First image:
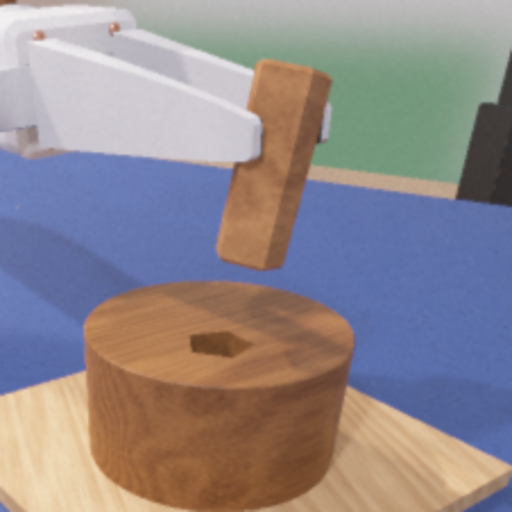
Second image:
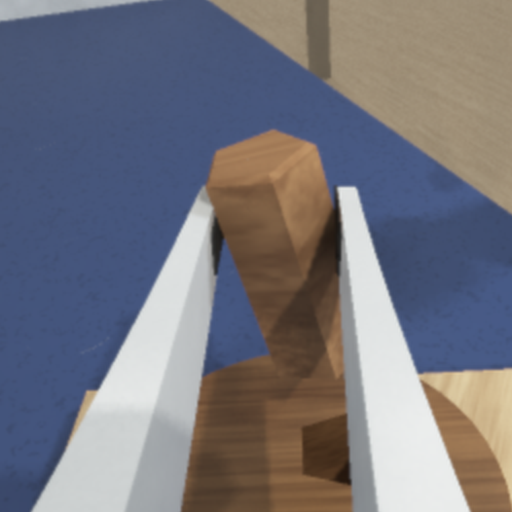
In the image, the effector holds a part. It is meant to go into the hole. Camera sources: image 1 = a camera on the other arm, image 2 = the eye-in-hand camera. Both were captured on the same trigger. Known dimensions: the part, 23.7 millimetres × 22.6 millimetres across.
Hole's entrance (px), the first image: (219, 343)
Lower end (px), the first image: (246, 262)
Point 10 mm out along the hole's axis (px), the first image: (221, 316)
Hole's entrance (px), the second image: (341, 448)
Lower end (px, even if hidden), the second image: (320, 350)
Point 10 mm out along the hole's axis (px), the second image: (340, 422)
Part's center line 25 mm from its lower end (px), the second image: (294, 271)
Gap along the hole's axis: 29.2 mm
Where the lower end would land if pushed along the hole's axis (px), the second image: (324, 431)
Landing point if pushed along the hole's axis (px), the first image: (238, 346)

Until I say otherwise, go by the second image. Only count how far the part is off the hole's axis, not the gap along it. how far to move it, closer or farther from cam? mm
closer, 5.8 mm

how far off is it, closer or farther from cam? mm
farther, 5.8 mm

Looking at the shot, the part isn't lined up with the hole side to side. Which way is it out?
Left

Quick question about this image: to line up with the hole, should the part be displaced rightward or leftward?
It should be displaced rightward.

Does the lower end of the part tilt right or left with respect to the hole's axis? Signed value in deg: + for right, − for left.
12

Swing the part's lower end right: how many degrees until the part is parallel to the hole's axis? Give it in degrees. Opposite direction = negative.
-12
